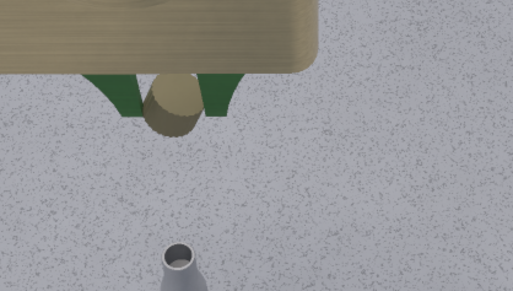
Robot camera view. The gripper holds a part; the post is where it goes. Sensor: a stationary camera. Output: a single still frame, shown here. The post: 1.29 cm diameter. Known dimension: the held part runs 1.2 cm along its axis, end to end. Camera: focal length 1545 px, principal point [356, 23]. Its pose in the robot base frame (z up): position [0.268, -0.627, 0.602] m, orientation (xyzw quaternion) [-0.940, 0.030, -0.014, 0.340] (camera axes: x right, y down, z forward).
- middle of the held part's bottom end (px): [169, 114]
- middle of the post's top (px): [178, 255]
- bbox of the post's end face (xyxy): [161, 241, 195, 270]
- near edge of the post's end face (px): [180, 270]
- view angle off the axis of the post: 32°
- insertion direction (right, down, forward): [-0.01, 0.64, 0.77]
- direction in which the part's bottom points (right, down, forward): [-0.37, 0.62, 0.70]
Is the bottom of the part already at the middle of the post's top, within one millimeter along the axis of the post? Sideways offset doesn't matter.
no
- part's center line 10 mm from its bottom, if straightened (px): [166, 96]
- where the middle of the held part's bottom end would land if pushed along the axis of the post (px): [189, 251]
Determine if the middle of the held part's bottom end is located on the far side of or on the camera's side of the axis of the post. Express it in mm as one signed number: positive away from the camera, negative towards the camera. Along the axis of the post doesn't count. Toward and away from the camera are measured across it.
1.0
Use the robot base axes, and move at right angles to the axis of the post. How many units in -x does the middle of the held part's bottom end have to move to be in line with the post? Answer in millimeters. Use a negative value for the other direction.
4.2
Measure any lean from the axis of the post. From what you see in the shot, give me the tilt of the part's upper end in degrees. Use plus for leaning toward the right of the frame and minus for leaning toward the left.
21°
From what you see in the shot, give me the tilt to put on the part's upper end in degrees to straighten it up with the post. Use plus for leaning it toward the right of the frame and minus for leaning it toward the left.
-21°
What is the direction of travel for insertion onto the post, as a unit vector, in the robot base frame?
[0.00, 0.00, -1.00]
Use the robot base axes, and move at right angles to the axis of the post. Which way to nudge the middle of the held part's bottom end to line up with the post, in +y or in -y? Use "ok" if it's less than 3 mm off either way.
ok
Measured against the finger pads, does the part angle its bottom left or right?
left
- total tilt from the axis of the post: 21°
